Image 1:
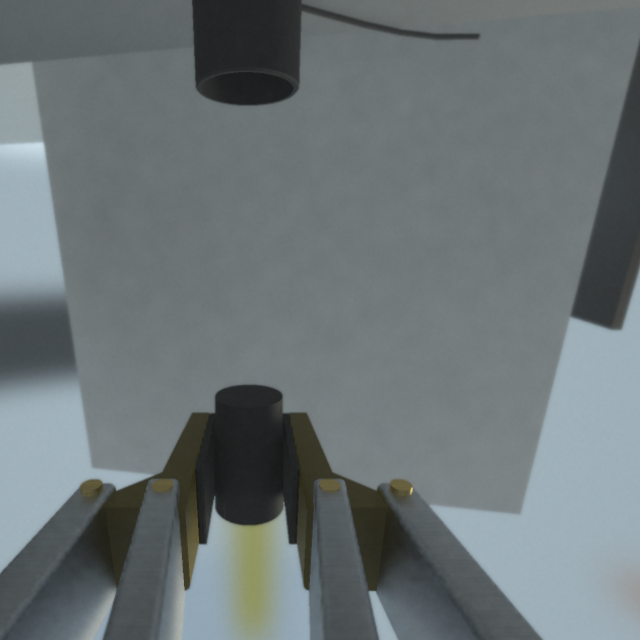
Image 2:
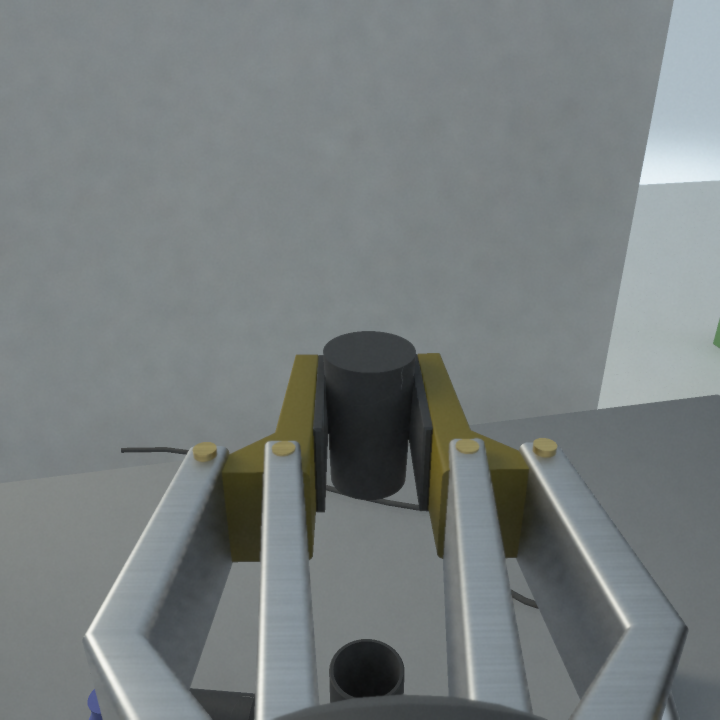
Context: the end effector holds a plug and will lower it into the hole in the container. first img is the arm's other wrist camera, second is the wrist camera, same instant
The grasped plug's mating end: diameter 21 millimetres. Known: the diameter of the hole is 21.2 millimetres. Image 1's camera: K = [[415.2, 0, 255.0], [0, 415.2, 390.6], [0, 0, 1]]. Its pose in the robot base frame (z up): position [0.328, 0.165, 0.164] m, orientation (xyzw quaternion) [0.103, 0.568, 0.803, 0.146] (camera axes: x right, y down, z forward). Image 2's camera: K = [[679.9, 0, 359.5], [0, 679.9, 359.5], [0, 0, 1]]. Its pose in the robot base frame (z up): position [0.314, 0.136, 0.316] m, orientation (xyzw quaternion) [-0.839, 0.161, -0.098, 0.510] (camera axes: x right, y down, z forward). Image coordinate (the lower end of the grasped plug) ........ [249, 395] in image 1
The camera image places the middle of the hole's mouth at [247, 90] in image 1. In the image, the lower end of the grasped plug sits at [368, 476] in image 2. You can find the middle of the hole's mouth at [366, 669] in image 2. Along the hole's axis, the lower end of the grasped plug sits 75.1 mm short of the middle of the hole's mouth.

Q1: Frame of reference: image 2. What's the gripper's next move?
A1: It's lined up and straight, so guide it straight in.
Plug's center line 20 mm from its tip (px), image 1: [249, 456]
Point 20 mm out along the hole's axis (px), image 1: [248, 185]
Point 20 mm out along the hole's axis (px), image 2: [367, 624]
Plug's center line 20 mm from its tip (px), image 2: [368, 411]
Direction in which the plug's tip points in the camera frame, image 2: [0.00, 0.89, 0.46]
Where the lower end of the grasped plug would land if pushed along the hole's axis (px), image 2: [367, 669]
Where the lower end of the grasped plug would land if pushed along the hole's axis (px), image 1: [247, 90]

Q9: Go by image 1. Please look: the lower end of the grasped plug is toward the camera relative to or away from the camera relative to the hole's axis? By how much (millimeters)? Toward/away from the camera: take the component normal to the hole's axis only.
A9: 0 mm
